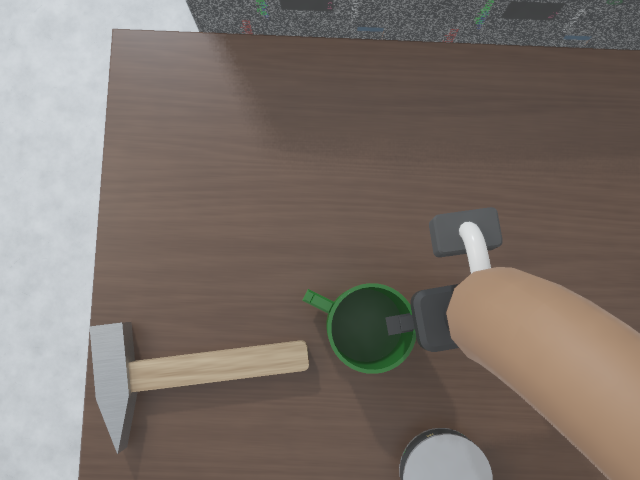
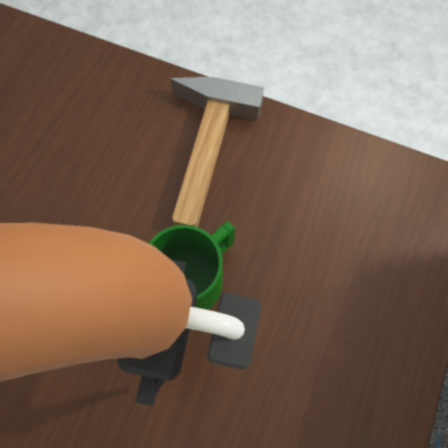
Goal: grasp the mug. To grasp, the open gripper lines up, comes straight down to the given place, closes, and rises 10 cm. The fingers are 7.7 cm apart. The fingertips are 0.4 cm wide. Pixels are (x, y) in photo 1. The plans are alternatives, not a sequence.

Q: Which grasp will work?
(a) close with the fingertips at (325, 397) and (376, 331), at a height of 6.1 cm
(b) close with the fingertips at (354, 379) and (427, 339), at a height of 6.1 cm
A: (a)

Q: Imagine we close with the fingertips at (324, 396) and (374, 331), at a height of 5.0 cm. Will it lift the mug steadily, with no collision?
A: Yes.

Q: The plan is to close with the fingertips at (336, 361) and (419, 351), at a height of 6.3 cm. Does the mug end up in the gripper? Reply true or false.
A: false

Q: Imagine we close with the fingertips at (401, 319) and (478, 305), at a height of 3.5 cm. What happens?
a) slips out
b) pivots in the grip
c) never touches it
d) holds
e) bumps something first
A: d

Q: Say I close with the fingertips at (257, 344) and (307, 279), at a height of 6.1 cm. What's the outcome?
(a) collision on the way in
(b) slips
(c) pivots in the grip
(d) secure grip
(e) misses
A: e

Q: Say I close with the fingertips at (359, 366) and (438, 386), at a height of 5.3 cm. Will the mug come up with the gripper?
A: No.
